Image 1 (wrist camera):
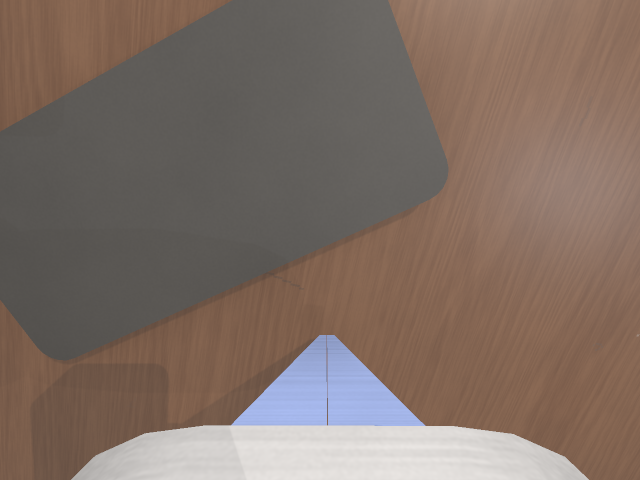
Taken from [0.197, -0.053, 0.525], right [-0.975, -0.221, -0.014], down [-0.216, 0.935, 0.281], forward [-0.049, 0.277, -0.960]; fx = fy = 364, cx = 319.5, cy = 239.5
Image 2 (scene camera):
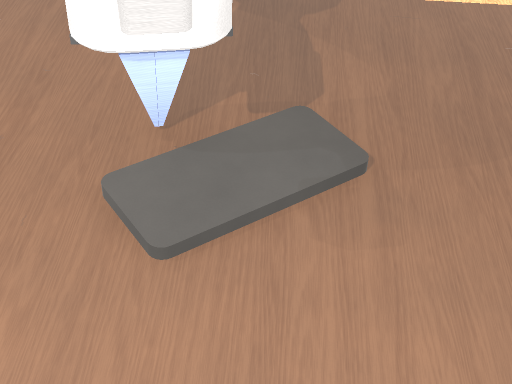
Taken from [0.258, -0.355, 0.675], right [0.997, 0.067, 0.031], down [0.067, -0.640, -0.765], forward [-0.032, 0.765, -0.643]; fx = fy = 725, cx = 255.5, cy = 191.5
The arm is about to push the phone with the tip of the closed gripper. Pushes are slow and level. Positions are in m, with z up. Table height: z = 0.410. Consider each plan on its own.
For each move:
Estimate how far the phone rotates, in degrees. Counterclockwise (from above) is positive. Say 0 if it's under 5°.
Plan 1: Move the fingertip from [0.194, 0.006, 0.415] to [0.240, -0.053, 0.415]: 30
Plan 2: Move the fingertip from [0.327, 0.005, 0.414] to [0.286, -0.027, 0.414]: -9
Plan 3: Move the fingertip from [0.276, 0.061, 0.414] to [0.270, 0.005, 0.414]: -10
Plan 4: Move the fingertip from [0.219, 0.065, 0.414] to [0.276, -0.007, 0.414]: -27
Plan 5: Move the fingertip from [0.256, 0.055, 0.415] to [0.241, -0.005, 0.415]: -14
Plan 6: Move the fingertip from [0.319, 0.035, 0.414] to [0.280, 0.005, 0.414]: 0
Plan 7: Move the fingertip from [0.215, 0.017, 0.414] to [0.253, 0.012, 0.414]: -13
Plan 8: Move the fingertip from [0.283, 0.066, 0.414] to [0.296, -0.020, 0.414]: -21
